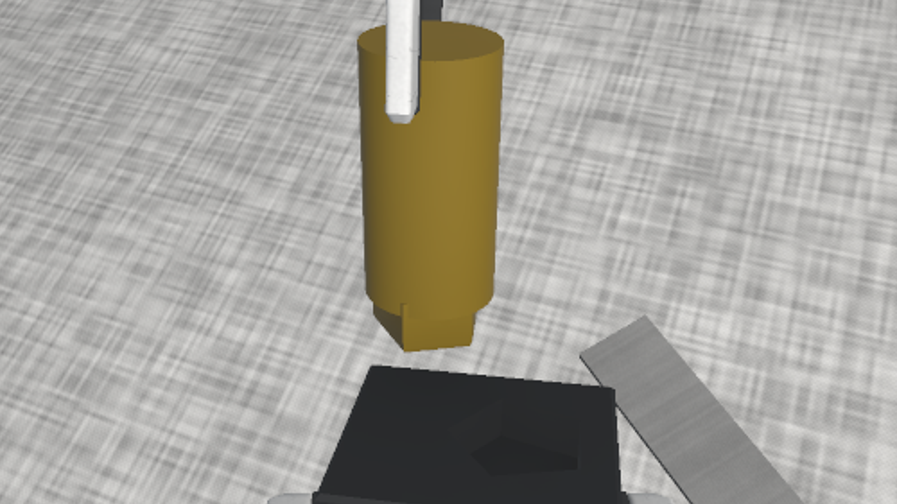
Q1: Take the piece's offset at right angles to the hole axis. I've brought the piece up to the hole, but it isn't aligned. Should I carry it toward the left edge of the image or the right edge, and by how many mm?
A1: The right edge, 17.6 mm
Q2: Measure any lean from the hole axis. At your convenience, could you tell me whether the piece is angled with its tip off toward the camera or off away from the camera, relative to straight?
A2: Away
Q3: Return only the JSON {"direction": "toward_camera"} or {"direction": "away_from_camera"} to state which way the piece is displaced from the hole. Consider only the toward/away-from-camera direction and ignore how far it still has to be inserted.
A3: {"direction": "away_from_camera"}
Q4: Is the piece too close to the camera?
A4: No.
